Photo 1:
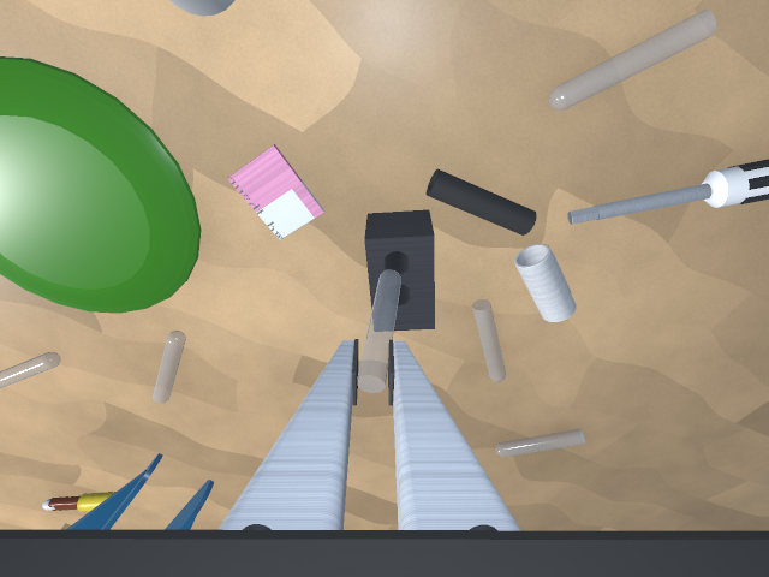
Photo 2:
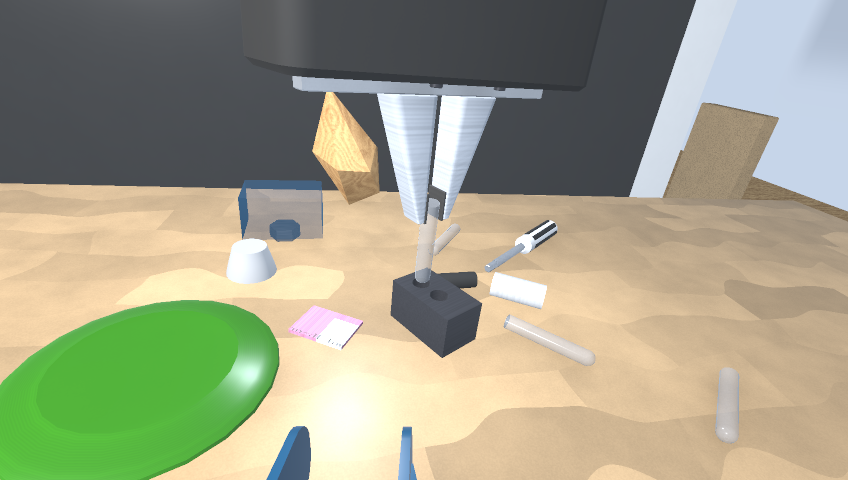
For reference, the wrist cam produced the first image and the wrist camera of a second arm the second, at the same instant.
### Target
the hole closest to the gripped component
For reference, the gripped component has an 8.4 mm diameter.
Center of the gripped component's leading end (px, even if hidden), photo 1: (391,273)
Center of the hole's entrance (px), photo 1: (396,263)
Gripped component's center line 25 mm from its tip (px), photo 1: (382,320)
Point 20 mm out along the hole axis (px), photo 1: (397,292)
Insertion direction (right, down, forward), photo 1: [0.01, -0.55, 0.84]
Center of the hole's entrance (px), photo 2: (421,282)
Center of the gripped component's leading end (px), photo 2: (421,281)
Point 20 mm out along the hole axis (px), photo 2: (424,251)
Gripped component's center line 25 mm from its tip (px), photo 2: (426,245)
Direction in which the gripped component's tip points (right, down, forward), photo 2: [-0.09, 0.79, 0.60]
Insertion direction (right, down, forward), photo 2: [-0.10, 0.89, 0.45]
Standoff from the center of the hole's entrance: 3 mm
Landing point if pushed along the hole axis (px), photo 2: (421,286)
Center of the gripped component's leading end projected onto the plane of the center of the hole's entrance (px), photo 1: (391,269)
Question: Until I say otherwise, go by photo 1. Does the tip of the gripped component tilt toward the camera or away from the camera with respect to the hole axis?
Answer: Toward
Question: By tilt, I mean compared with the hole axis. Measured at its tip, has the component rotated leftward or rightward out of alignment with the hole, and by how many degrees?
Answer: Rightward, 7°
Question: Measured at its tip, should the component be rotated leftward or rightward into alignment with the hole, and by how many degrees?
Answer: Leftward, 7°
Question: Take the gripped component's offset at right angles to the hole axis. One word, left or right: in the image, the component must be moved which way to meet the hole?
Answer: right
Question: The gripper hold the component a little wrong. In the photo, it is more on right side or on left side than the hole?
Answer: Left side
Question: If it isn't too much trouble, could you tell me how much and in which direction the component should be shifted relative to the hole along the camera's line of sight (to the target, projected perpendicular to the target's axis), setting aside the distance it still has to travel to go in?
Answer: 3 mm toward the camera
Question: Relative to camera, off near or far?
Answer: Far
